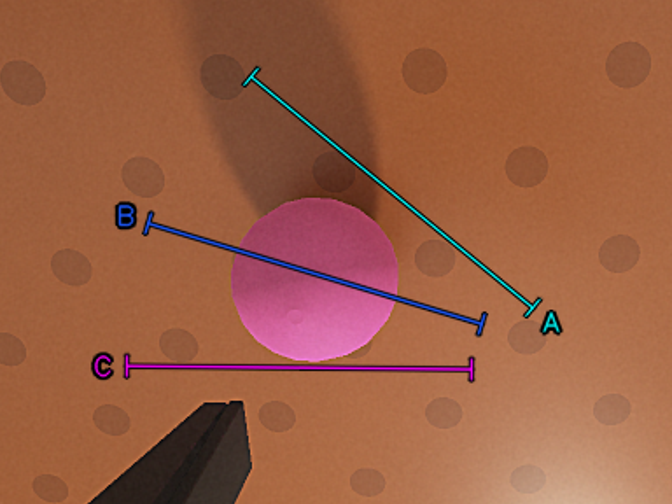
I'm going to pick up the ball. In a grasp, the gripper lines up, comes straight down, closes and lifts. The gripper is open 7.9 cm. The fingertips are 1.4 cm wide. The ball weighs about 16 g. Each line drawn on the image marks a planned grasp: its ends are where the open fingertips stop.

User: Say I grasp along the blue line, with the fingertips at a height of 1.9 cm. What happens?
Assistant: It's held firmly, and lifts cleanly.
